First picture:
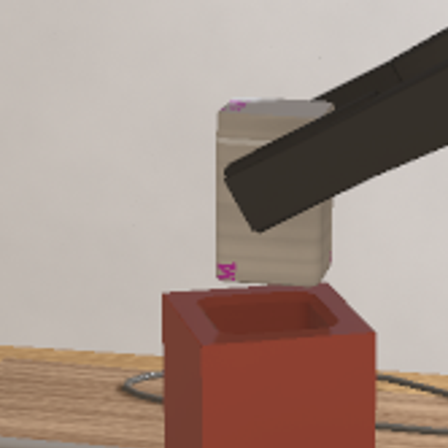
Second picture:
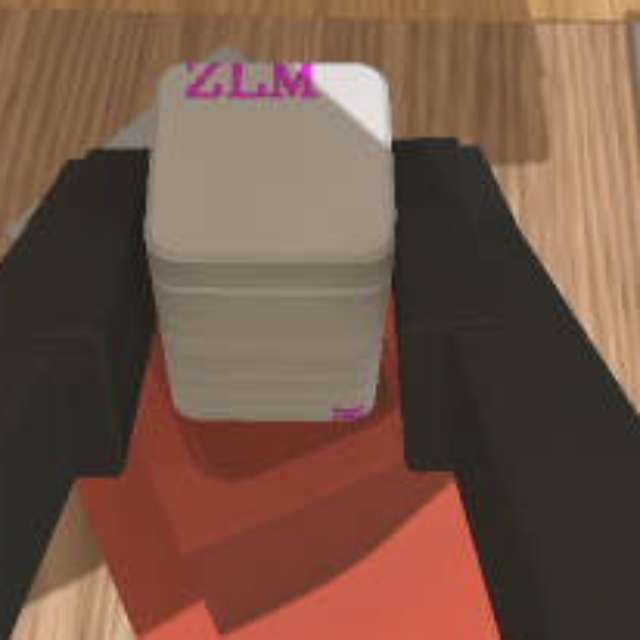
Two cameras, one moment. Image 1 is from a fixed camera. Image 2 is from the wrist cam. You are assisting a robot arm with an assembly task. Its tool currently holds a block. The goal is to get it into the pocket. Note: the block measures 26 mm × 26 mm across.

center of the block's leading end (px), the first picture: (274, 273)
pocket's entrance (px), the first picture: (267, 311)
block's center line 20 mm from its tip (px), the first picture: (275, 193)
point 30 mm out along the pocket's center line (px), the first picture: (267, 195)
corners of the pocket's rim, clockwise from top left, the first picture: (200, 299), (305, 292), (335, 324), (226, 332)
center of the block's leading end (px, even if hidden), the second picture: (273, 333)
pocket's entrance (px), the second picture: (268, 356)
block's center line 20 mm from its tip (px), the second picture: (272, 256)
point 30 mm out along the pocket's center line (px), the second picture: (249, 244)
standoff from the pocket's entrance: 10 mm
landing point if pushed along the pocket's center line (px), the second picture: (279, 365)
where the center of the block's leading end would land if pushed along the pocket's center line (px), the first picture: (274, 310)

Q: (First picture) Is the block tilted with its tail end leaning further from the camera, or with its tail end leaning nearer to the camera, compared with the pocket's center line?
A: further

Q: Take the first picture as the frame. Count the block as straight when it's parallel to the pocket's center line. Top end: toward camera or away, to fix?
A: toward

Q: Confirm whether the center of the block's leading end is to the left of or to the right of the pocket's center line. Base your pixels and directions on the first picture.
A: right

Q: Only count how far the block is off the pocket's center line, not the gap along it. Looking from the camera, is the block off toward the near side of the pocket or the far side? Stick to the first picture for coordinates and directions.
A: Far side

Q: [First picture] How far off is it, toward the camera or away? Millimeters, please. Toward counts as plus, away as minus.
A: -1 mm

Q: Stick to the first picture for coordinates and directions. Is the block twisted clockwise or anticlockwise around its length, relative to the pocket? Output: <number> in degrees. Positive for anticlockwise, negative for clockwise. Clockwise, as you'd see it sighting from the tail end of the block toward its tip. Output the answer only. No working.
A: -24
